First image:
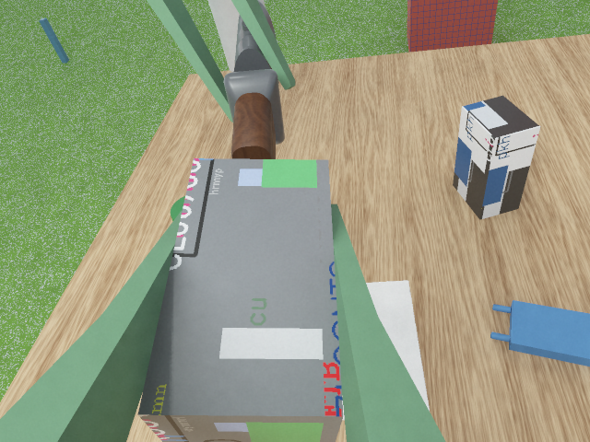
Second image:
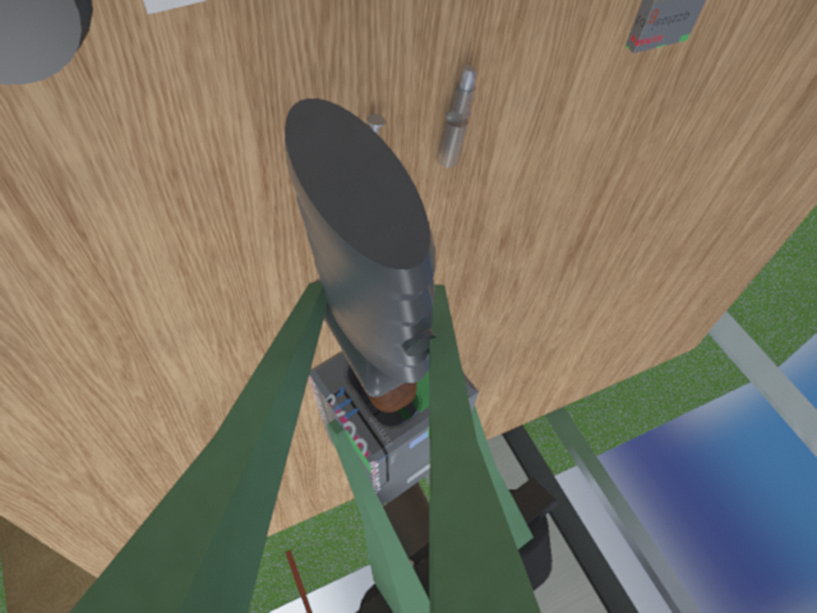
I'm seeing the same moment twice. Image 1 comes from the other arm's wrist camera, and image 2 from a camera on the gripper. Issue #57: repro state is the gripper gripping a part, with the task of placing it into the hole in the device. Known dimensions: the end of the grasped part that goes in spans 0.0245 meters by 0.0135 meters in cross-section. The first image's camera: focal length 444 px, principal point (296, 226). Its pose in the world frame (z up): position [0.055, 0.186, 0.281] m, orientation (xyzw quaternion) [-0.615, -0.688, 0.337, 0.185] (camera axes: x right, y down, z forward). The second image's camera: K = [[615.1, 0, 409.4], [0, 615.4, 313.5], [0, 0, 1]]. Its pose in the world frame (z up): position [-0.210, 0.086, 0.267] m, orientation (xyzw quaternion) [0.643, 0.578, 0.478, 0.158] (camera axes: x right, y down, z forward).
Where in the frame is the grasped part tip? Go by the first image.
(254, 172)
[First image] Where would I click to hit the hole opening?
(252, 195)
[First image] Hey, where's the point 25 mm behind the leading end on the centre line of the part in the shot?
(255, 125)
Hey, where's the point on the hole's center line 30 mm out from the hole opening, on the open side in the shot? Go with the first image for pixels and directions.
(258, 135)
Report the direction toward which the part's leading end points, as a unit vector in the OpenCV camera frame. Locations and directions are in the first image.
[0.04, 0.78, -0.62]
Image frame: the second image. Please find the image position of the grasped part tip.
(381, 373)
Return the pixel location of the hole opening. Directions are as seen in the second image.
(382, 385)
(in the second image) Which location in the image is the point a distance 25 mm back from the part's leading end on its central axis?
(376, 337)
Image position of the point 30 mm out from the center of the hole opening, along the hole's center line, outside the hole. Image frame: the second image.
(381, 344)
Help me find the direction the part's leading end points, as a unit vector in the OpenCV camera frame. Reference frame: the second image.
[0.01, 0.44, 0.90]
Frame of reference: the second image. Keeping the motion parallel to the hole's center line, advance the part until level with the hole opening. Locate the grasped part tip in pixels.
(382, 386)
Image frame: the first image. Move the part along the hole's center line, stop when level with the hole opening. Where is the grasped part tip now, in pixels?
(252, 195)
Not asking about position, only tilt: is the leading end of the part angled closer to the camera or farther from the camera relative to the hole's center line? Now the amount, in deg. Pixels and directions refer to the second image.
1.3° farther
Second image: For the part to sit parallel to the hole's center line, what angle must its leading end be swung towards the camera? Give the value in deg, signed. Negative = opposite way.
1.3
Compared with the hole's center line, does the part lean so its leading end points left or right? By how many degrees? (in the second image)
2.1° right
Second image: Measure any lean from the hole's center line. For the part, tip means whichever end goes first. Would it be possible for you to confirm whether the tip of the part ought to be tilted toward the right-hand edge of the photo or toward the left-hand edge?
It ought to be tilted toward the left-hand edge.
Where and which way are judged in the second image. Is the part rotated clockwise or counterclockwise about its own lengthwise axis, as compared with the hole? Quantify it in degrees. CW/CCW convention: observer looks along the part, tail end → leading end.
4.7° clockwise
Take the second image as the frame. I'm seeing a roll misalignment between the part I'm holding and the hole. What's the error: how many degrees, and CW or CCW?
4.7° CW
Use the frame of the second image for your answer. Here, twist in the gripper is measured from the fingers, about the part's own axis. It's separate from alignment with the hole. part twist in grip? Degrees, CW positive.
-32.0°
